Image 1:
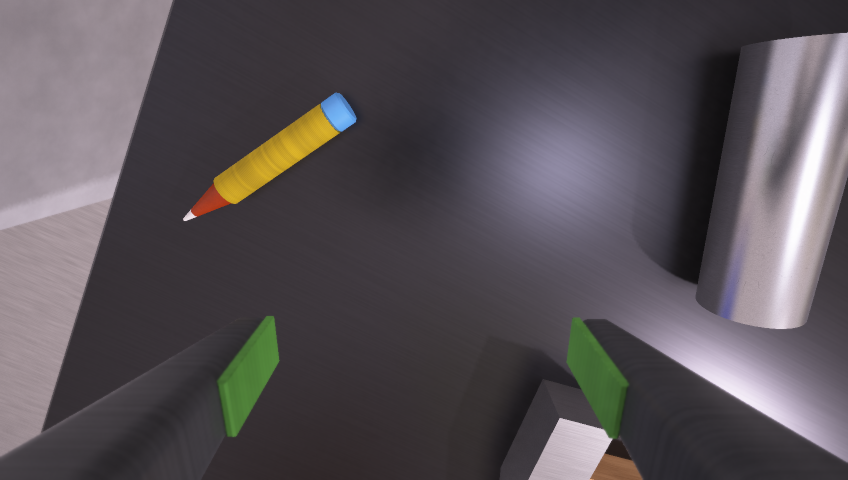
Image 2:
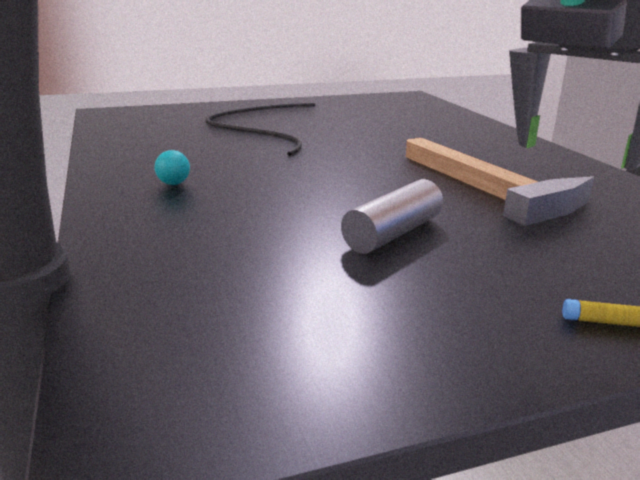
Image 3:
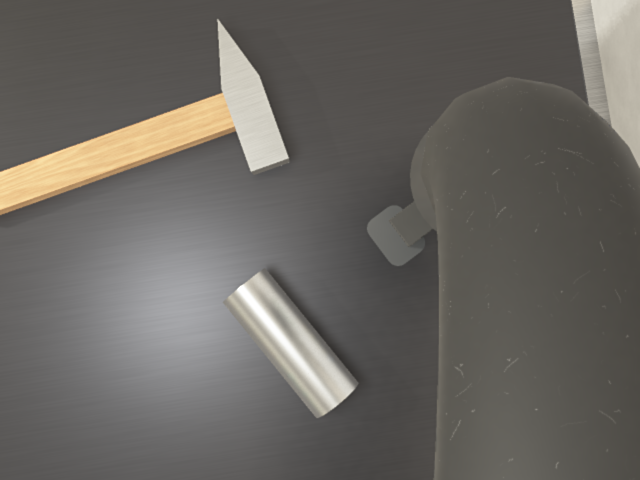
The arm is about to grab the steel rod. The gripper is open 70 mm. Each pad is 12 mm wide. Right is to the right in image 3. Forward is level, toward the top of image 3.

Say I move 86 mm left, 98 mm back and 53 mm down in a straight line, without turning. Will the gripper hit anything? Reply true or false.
false
